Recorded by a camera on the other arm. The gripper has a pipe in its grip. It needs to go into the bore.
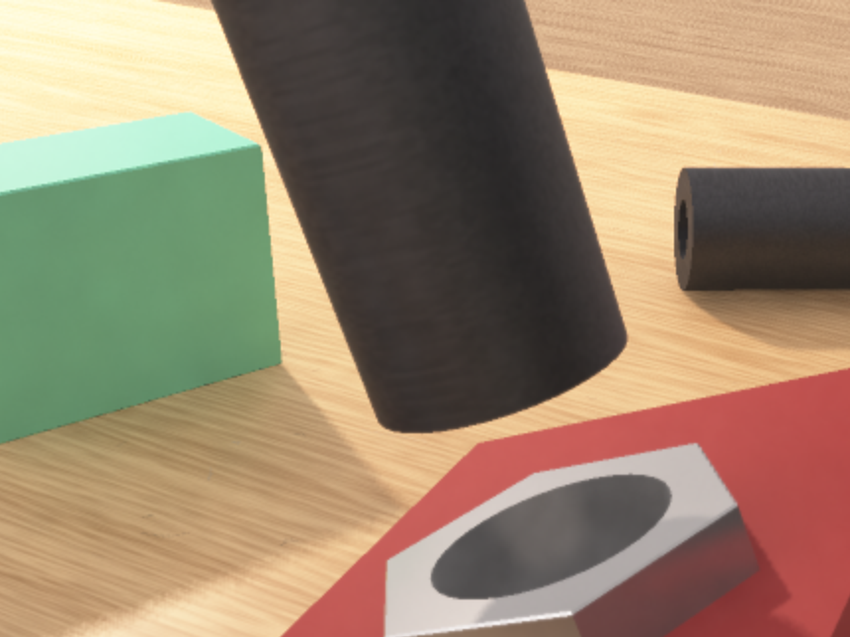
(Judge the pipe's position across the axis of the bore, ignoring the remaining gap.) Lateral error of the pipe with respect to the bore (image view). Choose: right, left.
Right

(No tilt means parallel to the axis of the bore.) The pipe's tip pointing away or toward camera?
away

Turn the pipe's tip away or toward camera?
toward

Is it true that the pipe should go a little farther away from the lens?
No

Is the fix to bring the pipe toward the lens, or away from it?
Toward the lens, 2 mm.

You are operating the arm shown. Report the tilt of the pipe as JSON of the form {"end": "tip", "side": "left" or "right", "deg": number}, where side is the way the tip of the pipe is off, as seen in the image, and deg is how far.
{"end": "tip", "side": "left", "deg": 2}

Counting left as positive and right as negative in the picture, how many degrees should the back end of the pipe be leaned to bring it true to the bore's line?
2°

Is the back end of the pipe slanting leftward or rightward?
It slants rightward.
